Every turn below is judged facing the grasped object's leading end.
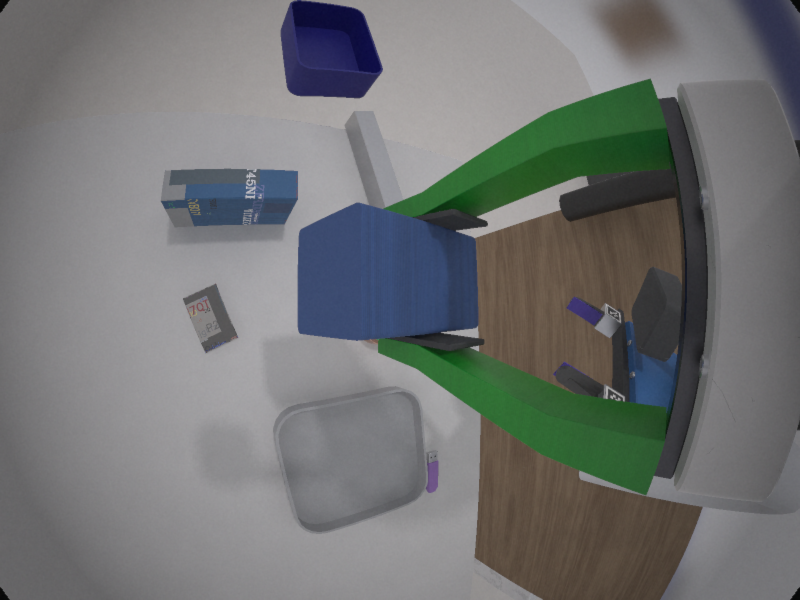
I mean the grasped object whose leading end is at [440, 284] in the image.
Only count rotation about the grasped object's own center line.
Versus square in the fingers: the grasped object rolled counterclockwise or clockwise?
Clockwise
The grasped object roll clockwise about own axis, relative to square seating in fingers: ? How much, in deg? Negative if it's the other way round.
4.3
